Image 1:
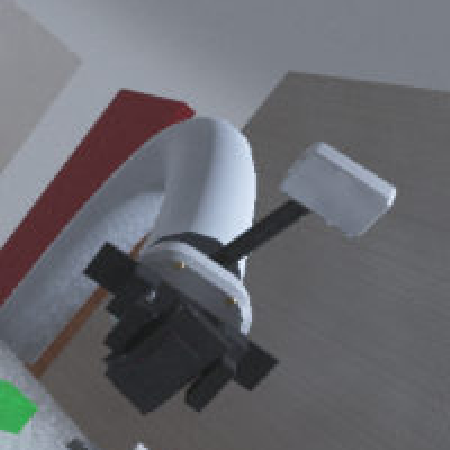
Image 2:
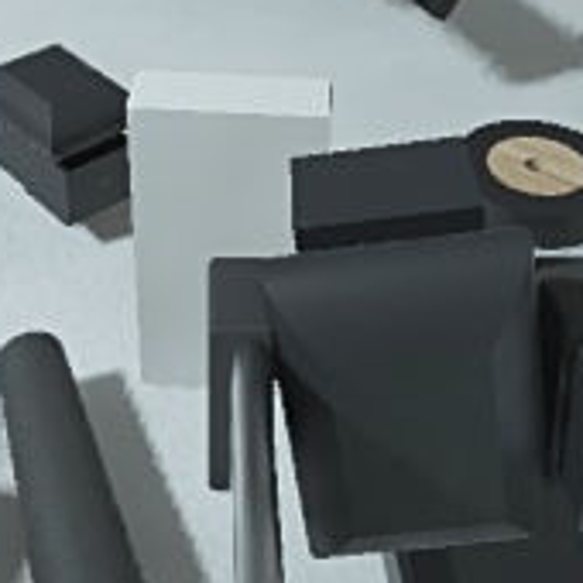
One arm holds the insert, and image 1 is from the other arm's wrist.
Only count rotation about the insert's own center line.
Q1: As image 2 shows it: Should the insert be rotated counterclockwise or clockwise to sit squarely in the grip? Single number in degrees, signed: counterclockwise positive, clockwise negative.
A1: -10
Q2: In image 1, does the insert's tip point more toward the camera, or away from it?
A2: Toward
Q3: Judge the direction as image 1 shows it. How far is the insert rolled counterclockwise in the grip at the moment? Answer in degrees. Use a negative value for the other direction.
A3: -10
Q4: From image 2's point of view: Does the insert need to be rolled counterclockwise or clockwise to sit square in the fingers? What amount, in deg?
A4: Clockwise, 10°
